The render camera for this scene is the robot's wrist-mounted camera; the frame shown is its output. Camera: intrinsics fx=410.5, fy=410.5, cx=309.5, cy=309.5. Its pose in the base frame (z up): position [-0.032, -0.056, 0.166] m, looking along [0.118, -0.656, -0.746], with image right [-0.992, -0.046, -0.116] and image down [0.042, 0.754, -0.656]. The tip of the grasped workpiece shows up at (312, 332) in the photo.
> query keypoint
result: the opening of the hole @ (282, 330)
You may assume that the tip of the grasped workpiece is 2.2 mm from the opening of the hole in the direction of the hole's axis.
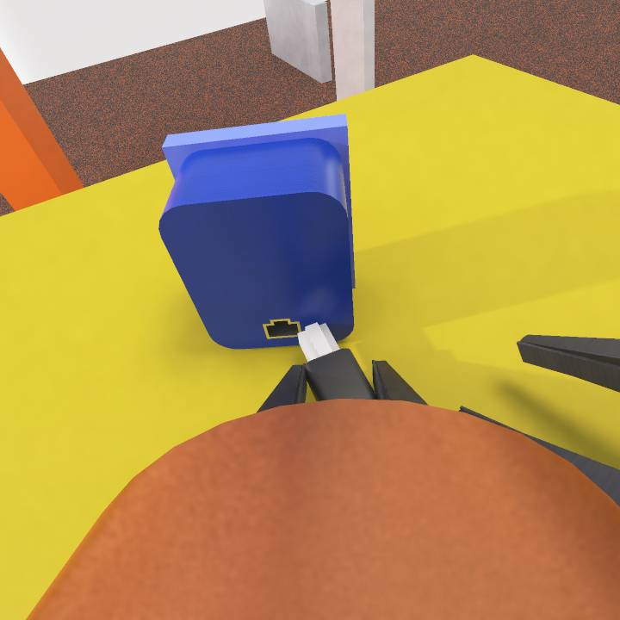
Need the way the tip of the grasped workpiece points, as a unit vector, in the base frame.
[0.41, -0.91, 0.03]
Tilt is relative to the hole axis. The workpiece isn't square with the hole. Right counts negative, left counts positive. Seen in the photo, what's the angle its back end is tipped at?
-21°
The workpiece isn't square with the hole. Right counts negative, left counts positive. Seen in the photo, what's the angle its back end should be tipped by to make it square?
21°
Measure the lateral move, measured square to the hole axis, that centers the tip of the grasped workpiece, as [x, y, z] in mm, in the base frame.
[11.5, 0.6, 0.2]
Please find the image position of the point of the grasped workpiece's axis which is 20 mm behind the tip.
(332, 373)
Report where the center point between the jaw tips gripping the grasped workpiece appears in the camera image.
(339, 372)
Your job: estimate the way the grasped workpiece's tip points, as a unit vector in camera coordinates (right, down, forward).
[-0.37, -0.69, 0.63]
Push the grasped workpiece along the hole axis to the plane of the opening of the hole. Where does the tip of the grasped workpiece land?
(312, 328)
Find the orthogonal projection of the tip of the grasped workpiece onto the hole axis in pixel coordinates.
(282, 334)
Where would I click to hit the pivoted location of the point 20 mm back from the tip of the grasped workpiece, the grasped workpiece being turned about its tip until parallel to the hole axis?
(312, 377)
